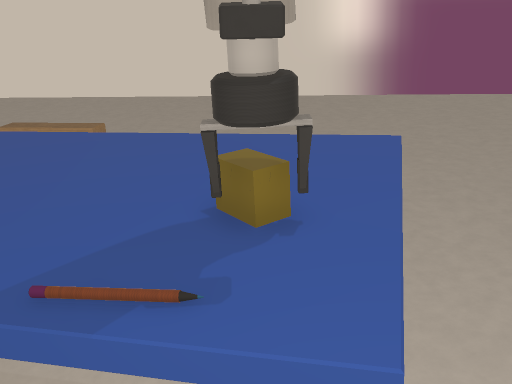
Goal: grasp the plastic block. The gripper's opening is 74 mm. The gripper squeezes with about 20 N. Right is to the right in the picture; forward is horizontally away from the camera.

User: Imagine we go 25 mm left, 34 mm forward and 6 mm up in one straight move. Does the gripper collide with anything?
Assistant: Yes
